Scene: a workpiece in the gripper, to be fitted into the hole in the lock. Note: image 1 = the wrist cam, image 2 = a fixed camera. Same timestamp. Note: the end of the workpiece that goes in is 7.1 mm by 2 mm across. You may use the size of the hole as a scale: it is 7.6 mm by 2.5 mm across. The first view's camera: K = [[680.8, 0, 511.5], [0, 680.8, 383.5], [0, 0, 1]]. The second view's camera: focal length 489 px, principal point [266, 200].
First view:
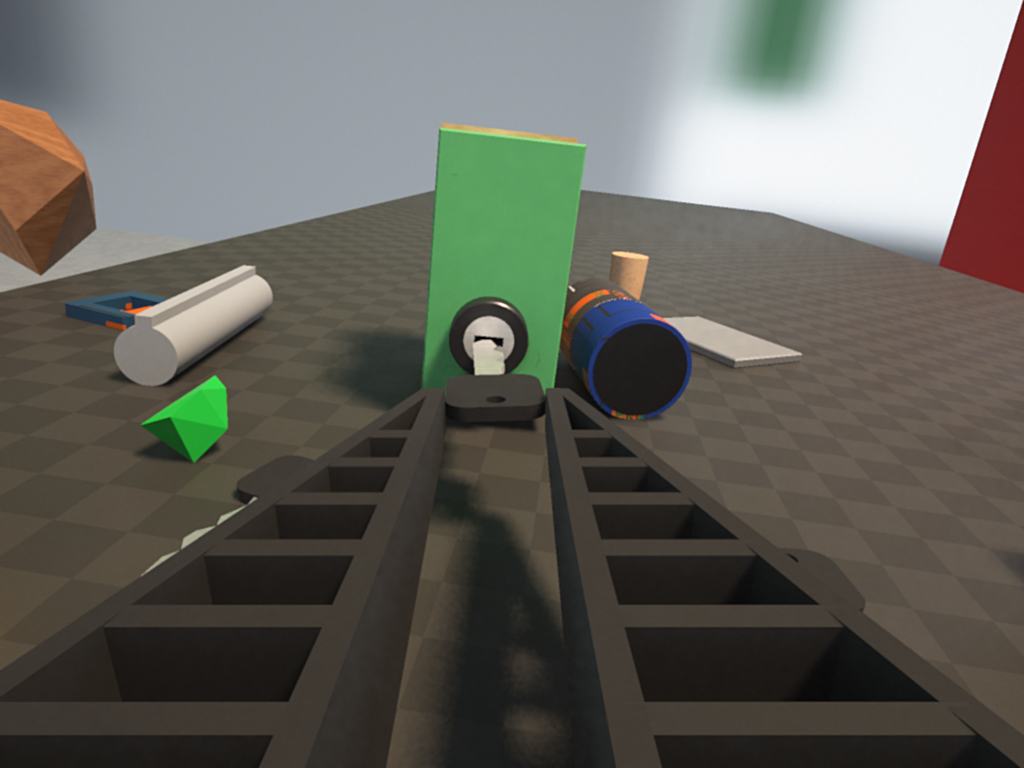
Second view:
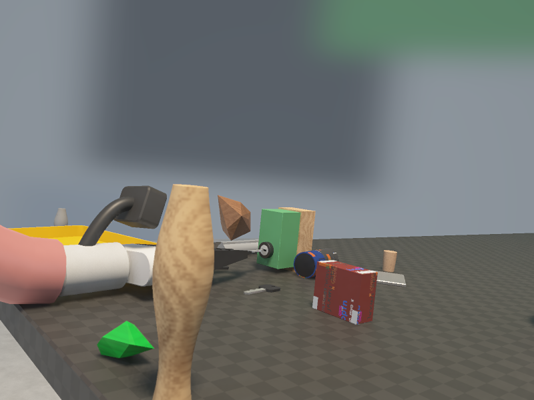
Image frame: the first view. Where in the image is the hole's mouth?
[488, 341]
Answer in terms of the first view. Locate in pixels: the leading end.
[486, 343]
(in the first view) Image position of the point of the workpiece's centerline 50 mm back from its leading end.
[496, 413]
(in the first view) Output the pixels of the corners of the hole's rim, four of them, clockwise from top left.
[474, 335], [503, 337], [502, 346], [473, 344]
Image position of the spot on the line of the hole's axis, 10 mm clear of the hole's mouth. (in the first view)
[488, 352]
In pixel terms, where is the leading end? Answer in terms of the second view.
[263, 250]
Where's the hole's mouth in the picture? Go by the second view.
[264, 250]
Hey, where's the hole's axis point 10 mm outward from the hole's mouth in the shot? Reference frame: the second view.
[258, 250]
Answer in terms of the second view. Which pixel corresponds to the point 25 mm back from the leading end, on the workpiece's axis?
[250, 251]
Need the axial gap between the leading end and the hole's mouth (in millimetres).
2 mm
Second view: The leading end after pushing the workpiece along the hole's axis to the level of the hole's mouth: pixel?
[263, 250]
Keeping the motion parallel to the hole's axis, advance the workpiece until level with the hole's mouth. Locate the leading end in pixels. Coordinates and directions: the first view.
[486, 341]
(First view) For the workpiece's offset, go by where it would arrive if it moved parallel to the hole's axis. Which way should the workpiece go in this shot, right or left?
It should go right.
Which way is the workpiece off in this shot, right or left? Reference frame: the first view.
It's off to the left.
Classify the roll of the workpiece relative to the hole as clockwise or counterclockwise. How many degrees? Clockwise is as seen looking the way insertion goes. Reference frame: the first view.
Counterclockwise, 6.2 degrees
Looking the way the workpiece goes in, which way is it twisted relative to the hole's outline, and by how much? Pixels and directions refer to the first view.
Counterclockwise, 6.2°
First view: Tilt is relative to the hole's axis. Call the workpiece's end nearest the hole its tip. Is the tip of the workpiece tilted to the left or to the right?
The tip is tilted to the left.
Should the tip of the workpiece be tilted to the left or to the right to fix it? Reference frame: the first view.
The tip should be tilted to the right.
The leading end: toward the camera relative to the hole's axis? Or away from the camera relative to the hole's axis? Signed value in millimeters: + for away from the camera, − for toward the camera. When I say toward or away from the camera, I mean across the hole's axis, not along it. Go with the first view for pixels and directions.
0
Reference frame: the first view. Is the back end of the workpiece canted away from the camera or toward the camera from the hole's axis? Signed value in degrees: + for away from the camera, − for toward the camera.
-0.7
